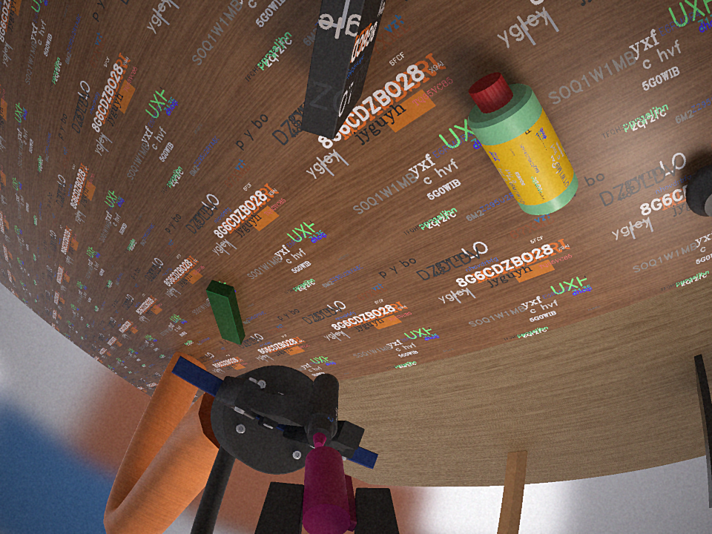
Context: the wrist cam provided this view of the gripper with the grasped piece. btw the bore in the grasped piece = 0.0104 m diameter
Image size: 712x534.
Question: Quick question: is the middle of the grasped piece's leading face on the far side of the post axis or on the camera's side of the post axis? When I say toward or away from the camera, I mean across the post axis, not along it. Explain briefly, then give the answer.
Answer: Leading end at (324, 461), post at (318, 445)
Gap along the axis ≈ 8.1 mm
Pushed straight on, it lands at (325, 450)
Its miss has a component of 3.7 px away from the camera
Scale that way ≈ 2.4 px/mm
Offset = 3.7 / 2.4 = 1.5 mm
So: Far side
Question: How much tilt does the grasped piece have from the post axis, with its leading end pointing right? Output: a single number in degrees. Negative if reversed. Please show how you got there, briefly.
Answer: Leading end at (324, 461)
30 mm back along its center line: (326, 515)
If it were straight, that would be at (319, 516)
The difference has a component of 6.6 px right
At about 3.78 px/mm, that's 6.6 / 3.78 = 1.7 mm
Its back end leans asin(1.7 / 30) = 3° that way, so its leading end points left
So: -3
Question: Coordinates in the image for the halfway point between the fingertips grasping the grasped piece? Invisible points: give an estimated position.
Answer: (329, 495)
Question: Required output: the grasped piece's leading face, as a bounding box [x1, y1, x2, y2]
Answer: [305, 445, 342, 476]
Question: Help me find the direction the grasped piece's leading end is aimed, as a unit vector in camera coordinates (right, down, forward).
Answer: [-0.09, -0.03, 1.00]
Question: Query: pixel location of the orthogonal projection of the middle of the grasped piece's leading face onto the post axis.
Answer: (317, 457)
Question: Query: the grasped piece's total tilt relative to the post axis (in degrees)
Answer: 3
